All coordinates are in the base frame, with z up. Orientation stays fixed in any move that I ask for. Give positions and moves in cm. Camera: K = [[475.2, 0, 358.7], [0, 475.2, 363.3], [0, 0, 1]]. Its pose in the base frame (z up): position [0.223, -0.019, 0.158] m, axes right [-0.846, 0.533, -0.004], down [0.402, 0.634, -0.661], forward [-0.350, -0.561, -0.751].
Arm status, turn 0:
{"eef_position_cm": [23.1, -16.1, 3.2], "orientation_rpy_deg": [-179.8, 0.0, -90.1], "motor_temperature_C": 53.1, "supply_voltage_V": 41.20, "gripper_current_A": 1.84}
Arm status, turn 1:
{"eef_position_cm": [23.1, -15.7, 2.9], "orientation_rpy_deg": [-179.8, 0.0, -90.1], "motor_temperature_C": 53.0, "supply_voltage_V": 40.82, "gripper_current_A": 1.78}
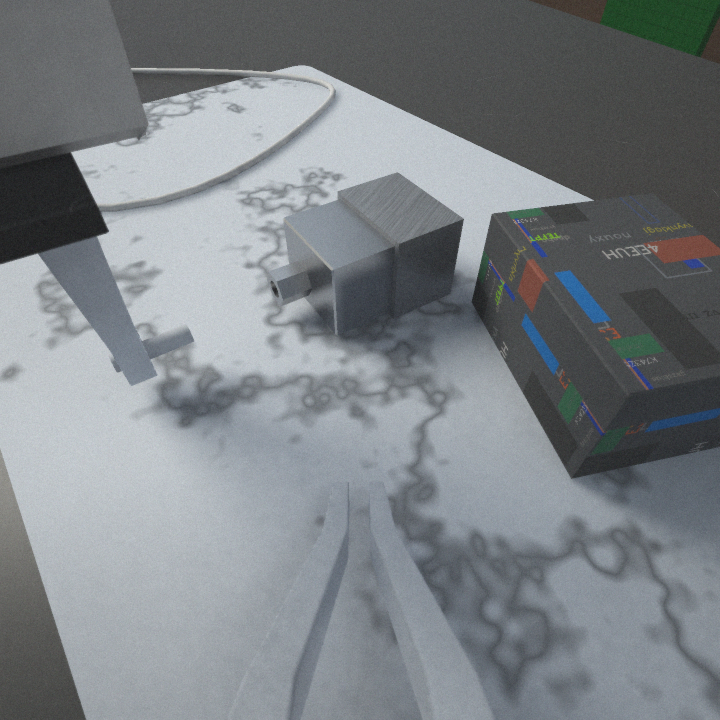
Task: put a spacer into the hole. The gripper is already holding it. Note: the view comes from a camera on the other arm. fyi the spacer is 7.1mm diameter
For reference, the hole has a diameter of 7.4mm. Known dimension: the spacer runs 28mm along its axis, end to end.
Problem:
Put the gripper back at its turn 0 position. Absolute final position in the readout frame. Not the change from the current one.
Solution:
[23.1, -16.1, 3.2]
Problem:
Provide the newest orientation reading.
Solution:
[-179.8, 0.0, -90.1]
